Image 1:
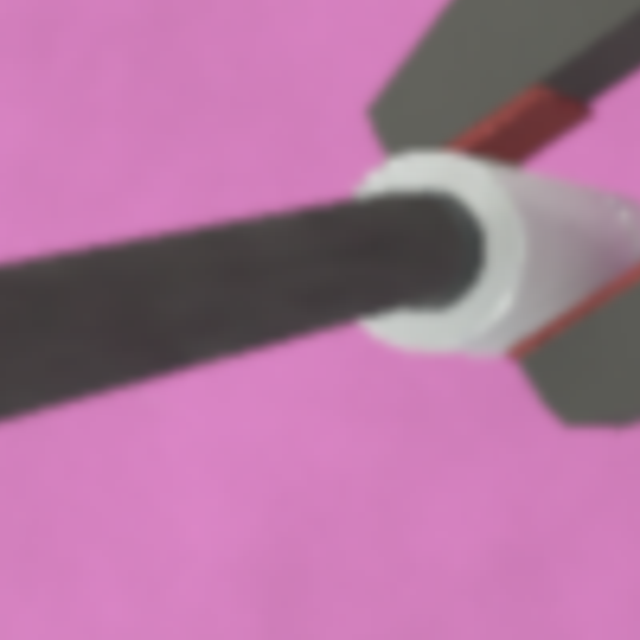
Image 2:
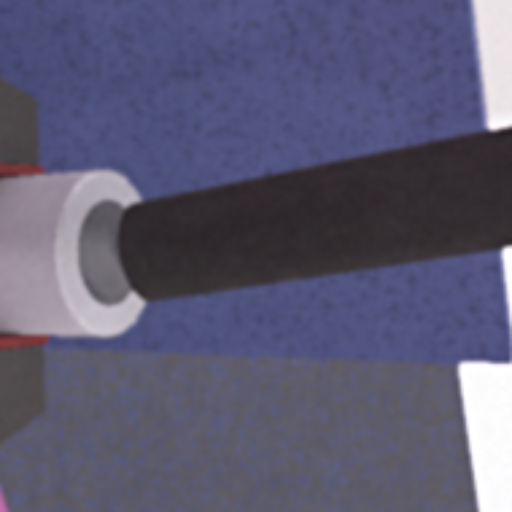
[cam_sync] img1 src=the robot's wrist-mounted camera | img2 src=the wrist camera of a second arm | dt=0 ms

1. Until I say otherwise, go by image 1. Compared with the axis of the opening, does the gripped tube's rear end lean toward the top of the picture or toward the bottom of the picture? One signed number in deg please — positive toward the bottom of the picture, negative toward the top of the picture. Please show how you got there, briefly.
Tip at (404, 248)
50 mm back along its center line: (139, 309)
If it were straight, that would be at (134, 207)
The difference has a component of 99.7 px toward the bottom of the picture
At about 13.36 px/mm, that's 99.7 / 13.36 = 7.5 mm
Its rear end leans asin(7.5 / 50) = 9° that way, so its tip points toward the top of the picture
Final answer: 9

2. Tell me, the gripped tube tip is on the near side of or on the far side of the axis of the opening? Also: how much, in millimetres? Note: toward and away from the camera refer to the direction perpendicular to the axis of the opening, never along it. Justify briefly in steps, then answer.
Image 1: tip at (404, 248), opening at (424, 250)
Image 2: tip at (144, 251), opening at (110, 252)
Let g be the gap along the axis, d the offset away from image 1's camera, and s the offset downward in image 1
s ≈ 0.0 mm
In image 1 it looks 1.8 mm out along the axis: 0.39 g + 0.92 d = 1.8
In image 2 it looks 3.7 mm out along the axis: 0.81 g + 0.44 d + 0.39 s = 3.7
Solving: g = 4.6 mm, d = 0.0 mm
Final answer: 0.0 mm

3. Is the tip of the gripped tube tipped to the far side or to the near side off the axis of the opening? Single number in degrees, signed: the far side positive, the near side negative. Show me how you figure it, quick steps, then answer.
Tip at (404, 248)
50 mm back along its center line: (139, 309)
If it were straight, that would be at (134, 207)
The difference has a component of 17.1 px to the near side
At about 11.89 px/mm, that's 17.1 / 11.89 = 1.4 mm
Its rear end leans asin(1.4 / 50) = 2° that way, so its tip points to the far side
Final answer: 2

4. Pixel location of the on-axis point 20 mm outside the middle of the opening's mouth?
(331, 237)

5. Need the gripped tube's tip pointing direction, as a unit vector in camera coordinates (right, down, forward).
[0.62, -0.09, 0.78]

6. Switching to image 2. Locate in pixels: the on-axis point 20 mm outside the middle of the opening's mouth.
(273, 248)

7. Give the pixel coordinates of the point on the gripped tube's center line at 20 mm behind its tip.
(319, 220)

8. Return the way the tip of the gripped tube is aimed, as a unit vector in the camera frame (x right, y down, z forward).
[-0.84, 0.20, 0.51]

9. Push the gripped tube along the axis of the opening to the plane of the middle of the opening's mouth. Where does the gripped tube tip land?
(110, 252)

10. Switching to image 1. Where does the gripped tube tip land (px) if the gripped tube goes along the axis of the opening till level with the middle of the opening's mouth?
(424, 251)
